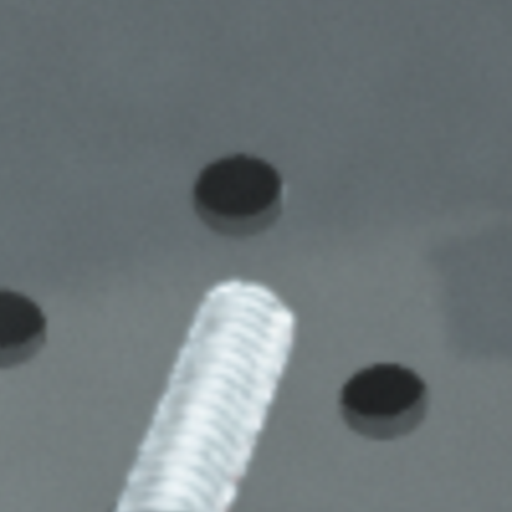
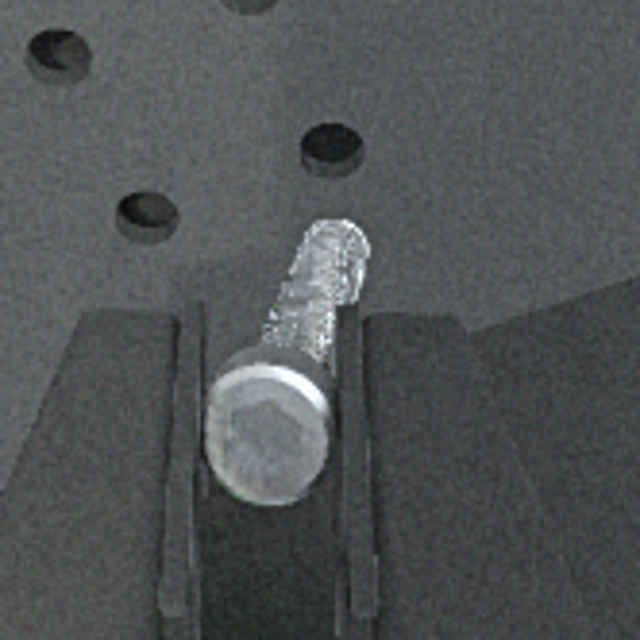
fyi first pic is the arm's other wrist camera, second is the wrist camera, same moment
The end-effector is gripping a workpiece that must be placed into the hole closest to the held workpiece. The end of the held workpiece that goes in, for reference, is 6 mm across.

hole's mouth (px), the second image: (331, 151)
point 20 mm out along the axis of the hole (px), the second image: (337, 283)
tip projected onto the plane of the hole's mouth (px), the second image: (331, 150)
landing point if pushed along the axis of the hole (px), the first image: (238, 196)
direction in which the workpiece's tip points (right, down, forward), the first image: [0.33, -0.54, 0.78]
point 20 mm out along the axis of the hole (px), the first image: (254, 355)
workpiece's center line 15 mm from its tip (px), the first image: (180, 488)
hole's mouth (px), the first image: (239, 196)
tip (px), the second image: (335, 250)
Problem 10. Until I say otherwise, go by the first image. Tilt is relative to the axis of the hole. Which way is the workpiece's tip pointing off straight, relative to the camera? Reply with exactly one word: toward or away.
toward
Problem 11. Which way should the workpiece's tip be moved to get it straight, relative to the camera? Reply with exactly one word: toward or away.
away
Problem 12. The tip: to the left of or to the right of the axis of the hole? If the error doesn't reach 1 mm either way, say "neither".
neither
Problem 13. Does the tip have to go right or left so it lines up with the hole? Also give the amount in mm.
right, 0.1 mm
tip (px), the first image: (249, 316)
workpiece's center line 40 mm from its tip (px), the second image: (268, 429)
